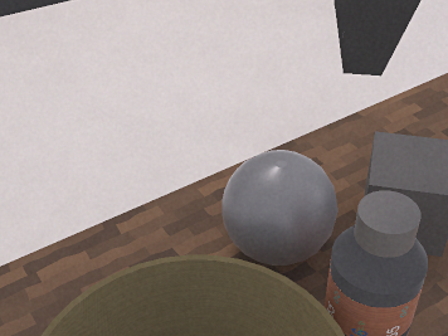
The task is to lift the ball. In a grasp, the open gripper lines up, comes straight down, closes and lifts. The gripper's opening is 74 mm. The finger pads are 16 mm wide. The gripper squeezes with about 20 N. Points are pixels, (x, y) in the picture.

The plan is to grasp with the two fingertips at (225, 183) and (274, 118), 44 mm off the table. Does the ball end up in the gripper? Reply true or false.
false
